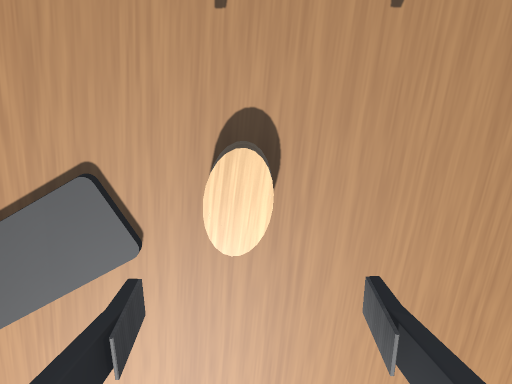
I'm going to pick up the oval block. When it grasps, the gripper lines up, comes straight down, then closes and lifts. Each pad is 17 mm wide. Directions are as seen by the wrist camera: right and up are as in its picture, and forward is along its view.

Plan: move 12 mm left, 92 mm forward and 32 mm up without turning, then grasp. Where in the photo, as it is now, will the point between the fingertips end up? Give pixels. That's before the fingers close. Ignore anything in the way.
(236, 208)

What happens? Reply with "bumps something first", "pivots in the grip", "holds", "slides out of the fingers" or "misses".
misses

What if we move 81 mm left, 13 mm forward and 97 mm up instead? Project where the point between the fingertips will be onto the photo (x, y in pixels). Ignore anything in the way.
(70, 68)

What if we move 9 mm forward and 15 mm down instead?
(254, 324)

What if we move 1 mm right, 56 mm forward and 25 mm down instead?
(256, 314)

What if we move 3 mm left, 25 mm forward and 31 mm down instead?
(248, 347)

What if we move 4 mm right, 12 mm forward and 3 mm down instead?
(262, 294)

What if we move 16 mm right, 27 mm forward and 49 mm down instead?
(287, 383)

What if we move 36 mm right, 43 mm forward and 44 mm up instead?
(324, 189)

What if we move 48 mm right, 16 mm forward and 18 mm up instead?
(361, 246)
